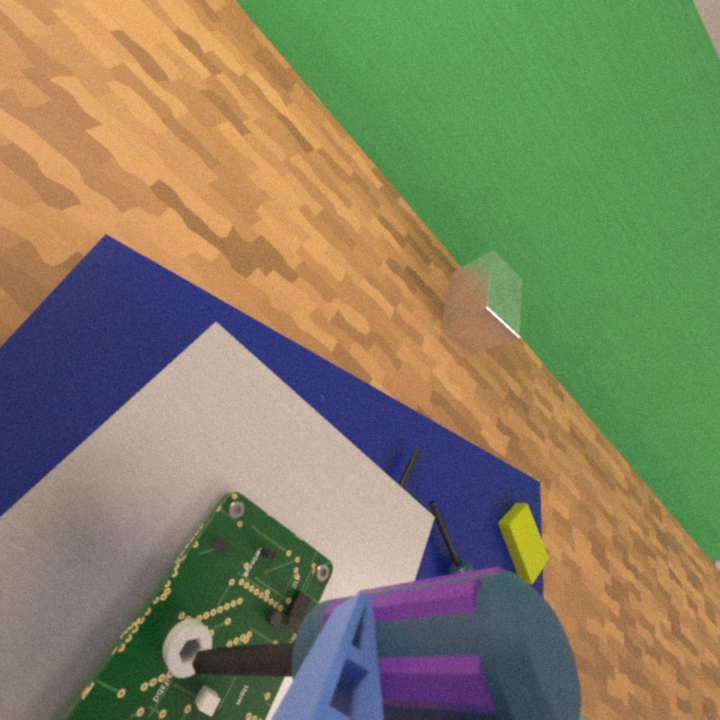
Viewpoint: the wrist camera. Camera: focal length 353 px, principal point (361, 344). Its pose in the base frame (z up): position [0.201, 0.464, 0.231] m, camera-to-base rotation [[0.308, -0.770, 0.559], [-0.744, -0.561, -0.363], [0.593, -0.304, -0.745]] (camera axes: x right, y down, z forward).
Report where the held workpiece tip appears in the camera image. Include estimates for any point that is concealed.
(201, 661)

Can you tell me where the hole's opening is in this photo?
(190, 651)

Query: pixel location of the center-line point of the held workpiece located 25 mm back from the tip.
(247, 660)

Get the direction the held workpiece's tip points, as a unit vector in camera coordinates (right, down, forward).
[-0.69, 0.49, 0.53]

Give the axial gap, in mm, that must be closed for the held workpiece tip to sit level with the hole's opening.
10 mm

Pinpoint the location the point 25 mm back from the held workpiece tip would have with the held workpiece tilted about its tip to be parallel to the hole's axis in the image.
(229, 701)

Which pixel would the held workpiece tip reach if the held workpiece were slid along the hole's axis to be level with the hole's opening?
(192, 648)

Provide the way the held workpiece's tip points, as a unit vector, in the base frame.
[-0.29, 0.05, -0.96]

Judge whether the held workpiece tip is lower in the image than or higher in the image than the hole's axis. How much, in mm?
1 mm higher

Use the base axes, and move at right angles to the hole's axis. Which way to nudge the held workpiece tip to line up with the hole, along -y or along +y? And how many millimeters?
0 mm

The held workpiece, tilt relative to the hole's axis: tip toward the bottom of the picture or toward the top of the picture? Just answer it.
down

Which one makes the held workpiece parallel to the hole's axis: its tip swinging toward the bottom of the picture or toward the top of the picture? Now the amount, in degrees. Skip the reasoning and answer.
15 degrees up

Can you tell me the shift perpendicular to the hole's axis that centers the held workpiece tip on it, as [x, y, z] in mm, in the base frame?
[-0.6, 0.1, 0.0]
